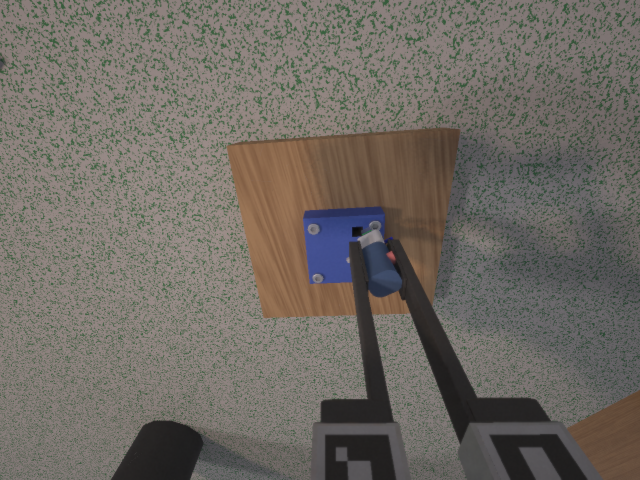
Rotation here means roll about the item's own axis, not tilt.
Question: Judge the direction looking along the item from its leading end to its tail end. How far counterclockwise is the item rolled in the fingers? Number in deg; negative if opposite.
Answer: -27.5
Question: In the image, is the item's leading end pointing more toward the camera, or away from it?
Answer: away
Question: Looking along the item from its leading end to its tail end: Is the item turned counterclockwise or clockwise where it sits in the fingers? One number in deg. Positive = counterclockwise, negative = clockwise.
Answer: -27.5
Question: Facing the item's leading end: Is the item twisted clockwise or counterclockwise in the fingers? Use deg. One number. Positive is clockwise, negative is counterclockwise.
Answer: +27.5
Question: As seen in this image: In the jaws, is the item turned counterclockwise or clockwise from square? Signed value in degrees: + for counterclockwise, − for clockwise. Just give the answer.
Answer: +27.5
